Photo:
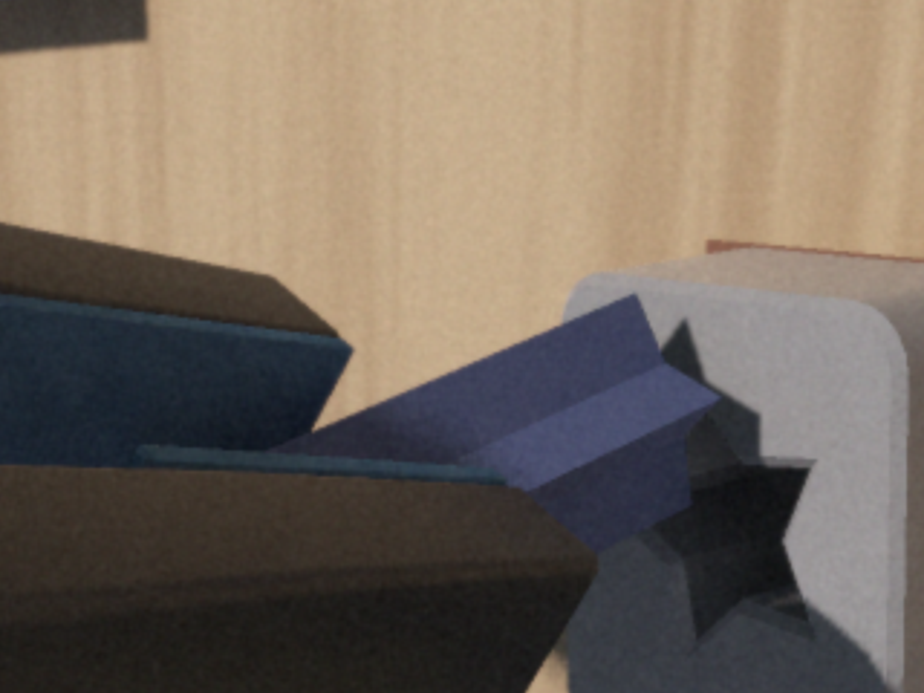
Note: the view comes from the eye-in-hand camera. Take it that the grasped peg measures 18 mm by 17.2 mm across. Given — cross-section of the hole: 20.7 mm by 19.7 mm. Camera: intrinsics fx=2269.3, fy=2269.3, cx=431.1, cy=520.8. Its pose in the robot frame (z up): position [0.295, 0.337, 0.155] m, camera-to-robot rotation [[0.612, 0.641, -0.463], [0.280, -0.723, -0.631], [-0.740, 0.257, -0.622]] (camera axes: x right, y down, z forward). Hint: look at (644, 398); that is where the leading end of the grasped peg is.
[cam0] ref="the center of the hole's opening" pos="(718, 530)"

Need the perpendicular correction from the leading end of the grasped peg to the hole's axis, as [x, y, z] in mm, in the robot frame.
[9.9, -6.7, 0.8]

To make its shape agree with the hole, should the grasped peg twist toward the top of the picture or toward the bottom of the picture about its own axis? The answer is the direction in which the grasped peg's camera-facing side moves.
Up

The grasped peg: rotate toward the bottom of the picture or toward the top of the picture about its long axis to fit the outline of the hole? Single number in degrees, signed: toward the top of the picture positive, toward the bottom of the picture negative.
27

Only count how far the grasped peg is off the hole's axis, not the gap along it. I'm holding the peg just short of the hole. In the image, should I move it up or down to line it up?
down

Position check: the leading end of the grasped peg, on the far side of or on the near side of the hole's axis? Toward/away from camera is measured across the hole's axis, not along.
Far side

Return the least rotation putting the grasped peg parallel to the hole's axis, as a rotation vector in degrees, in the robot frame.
[-10, -4, 0]

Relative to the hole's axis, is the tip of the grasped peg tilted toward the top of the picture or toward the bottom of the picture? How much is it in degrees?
9° up

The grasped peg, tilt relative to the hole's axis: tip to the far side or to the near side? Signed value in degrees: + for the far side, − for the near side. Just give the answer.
-5

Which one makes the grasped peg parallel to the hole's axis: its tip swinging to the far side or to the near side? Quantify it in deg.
5° to the far side
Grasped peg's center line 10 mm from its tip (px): (556, 439)
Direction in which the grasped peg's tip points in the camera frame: [0.74, -0.35, 0.57]
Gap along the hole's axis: 4 mm
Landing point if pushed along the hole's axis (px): (673, 391)
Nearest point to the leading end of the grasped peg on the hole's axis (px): (689, 538)
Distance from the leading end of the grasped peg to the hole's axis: 12 mm
